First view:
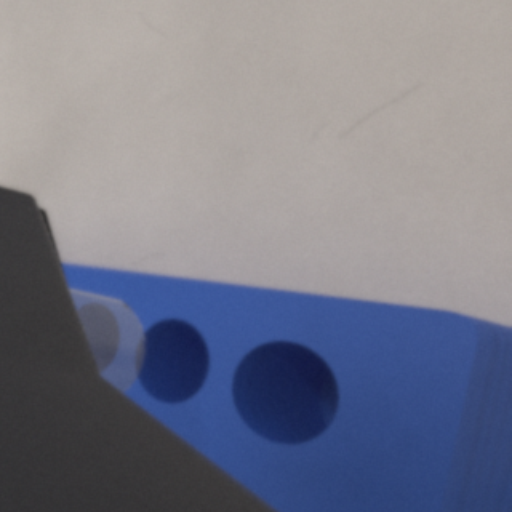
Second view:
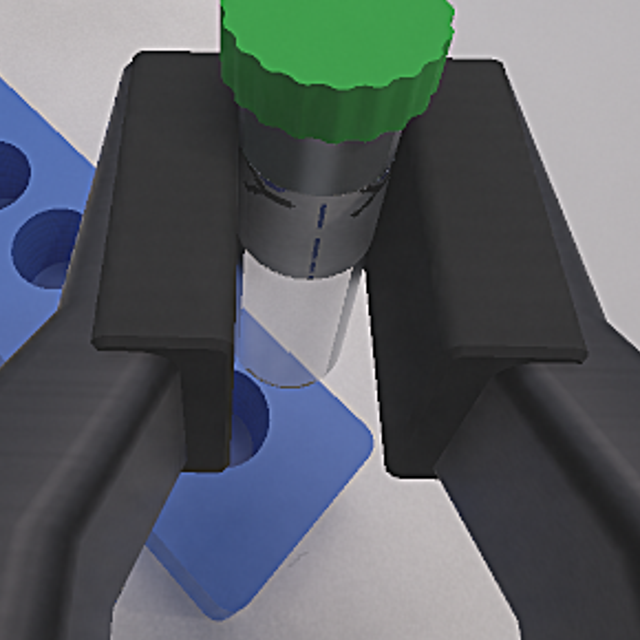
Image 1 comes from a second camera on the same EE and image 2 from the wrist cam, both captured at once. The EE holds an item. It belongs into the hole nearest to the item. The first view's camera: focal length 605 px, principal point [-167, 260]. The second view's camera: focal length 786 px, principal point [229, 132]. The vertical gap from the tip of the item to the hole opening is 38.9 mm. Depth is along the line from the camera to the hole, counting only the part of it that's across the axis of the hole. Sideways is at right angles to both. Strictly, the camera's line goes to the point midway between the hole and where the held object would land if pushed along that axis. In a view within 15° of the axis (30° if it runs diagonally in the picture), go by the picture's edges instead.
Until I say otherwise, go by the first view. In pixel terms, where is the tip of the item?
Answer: [111, 350]

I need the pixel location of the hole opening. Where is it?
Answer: [281, 391]

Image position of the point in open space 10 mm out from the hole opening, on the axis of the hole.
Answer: [236, 384]

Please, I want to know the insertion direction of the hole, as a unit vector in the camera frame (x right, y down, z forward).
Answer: [0.92, 0.18, 0.34]

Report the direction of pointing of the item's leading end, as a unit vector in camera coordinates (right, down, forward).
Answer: [0.95, 0.21, 0.21]

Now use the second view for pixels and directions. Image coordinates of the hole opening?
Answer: [220, 415]

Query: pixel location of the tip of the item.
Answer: [286, 338]

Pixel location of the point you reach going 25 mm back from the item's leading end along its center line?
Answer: [304, 218]

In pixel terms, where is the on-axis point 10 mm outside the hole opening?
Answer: [226, 397]

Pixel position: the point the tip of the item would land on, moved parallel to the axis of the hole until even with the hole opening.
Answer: [248, 425]

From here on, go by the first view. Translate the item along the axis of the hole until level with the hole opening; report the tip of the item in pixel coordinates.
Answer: [313, 385]

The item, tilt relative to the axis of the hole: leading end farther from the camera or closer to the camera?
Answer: closer

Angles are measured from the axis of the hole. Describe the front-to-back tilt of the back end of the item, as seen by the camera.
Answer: Leaning away from the camera

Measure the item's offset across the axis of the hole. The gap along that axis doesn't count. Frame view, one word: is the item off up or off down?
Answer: up

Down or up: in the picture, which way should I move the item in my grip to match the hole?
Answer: down

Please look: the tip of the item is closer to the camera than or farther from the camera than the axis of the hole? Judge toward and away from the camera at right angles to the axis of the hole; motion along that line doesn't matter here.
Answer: closer

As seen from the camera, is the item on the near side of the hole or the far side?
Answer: near
